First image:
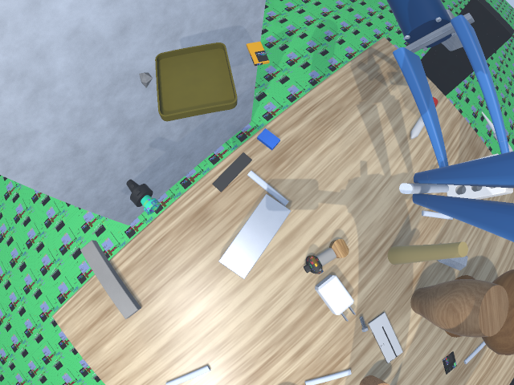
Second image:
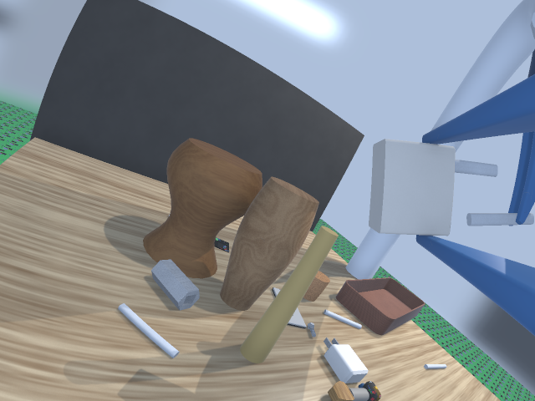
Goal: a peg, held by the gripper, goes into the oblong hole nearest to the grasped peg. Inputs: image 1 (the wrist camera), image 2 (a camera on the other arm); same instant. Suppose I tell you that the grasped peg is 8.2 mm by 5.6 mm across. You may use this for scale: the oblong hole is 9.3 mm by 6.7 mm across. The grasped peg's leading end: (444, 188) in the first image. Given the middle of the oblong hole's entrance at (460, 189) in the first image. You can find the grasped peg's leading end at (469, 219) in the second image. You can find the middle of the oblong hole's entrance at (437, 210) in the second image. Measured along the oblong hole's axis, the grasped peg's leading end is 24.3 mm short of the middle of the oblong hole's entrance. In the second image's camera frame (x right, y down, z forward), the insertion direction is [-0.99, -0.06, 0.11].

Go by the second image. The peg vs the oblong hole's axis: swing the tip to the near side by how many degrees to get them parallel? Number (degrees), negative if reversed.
-2

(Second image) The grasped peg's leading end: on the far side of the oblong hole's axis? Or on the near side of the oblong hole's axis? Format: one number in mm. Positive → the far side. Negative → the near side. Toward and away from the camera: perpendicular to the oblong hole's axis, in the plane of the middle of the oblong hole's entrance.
-1.0

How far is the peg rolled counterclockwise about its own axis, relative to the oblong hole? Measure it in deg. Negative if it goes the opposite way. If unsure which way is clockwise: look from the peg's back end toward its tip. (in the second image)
-16

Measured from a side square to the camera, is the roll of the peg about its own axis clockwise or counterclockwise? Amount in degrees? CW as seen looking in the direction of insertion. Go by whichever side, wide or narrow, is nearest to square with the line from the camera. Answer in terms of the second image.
Unclear from this view: probably between 30° clockwise and 7° counterclockwise. I'd look again from closer, or from another side.

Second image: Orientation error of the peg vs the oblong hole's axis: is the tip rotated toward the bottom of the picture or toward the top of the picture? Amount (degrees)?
Down, 2°

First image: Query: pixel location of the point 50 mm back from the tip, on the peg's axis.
(415, 188)

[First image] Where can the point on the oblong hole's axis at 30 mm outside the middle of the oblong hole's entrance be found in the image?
(447, 188)

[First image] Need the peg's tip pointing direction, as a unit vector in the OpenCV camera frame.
[0.85, -0.02, 0.53]

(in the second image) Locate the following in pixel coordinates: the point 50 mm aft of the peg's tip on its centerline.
(521, 218)

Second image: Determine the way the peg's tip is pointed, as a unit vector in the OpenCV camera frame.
[-1.00, -0.02, 0.08]

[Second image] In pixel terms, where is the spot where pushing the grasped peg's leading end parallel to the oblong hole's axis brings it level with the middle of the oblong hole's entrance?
(437, 218)

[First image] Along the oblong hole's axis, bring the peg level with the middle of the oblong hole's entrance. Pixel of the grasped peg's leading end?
(455, 188)
